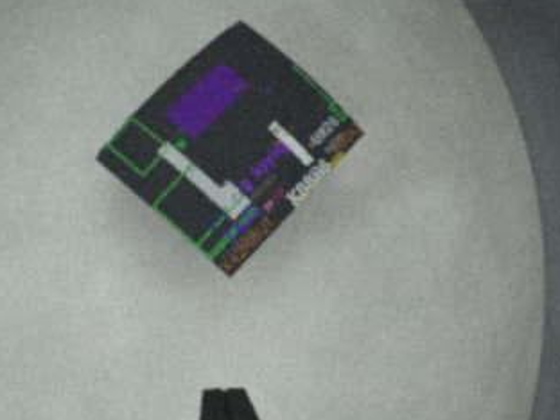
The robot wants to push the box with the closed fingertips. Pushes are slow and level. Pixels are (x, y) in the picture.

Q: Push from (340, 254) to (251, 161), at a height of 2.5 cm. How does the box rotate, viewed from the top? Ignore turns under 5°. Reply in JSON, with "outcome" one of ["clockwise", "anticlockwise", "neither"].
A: {"outcome": "neither"}
